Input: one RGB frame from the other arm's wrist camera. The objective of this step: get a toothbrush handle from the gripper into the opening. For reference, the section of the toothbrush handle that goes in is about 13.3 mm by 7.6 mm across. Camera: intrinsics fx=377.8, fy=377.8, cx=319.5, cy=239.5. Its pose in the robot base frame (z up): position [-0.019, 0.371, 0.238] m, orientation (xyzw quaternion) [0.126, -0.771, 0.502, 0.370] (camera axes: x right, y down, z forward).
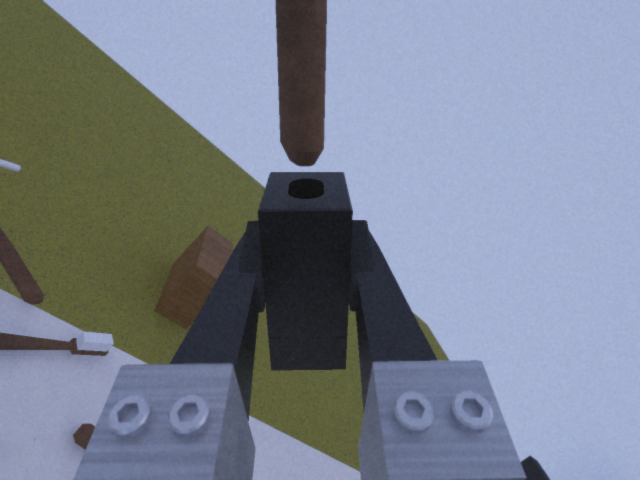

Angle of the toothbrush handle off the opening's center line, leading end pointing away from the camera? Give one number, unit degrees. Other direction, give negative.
0.7
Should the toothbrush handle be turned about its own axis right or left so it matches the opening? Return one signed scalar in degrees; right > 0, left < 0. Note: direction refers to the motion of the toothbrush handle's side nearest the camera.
-26.3
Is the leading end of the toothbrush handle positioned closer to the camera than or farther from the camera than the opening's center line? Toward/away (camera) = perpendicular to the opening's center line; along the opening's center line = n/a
closer
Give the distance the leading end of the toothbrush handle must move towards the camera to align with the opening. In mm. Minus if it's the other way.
-1.3
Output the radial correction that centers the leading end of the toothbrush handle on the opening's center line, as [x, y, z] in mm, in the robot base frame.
[-0.8, -1.1, 0.8]
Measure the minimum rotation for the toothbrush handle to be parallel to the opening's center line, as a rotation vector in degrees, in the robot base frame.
[1, 1, -1]
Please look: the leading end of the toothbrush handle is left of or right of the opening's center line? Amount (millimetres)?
left, 0.9 mm
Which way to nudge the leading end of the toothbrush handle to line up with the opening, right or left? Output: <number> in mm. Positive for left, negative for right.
-0.9
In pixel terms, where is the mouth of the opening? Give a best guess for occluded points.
x=306, y=188
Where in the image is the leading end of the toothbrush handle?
x=301, y=161
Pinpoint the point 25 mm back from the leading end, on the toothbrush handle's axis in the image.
x=300, y=40
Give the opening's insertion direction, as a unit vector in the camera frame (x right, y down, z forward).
[0.00, 0.88, 0.47]
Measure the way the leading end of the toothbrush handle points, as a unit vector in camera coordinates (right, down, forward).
[-0.02, 0.88, 0.48]
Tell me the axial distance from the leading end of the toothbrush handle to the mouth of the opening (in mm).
7.0 mm
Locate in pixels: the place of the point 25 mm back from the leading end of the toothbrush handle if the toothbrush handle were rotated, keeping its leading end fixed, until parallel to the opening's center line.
x=299, y=40
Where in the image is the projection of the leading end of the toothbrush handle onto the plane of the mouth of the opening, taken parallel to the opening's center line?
x=302, y=190
